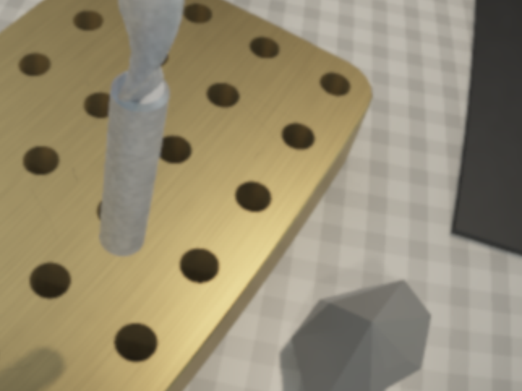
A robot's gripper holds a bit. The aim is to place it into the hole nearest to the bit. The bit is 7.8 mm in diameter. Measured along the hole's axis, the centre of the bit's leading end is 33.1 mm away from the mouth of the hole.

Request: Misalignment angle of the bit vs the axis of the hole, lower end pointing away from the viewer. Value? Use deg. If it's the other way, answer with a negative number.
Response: -2
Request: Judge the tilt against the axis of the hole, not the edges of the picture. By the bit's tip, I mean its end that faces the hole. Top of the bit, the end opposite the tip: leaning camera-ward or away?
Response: Away
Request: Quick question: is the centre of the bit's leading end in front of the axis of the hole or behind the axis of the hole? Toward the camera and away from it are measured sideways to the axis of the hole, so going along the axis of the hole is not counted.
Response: Behind
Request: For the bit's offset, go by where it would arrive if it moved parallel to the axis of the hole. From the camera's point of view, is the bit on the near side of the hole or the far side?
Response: The far side.
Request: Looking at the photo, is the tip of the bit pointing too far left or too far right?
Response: It's pointing too far left.
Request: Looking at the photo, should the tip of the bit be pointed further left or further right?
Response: It should be pointed further right.
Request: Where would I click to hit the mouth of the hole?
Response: (135, 342)
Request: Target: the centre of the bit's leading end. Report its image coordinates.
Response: (121, 239)
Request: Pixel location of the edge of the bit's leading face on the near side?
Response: (119, 254)
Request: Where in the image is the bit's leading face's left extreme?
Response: (103, 237)
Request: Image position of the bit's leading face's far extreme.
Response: (123, 224)
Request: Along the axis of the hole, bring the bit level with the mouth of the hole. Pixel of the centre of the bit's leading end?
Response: (115, 316)
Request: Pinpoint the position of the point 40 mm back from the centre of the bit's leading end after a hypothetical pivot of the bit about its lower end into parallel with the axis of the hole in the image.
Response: (132, 79)
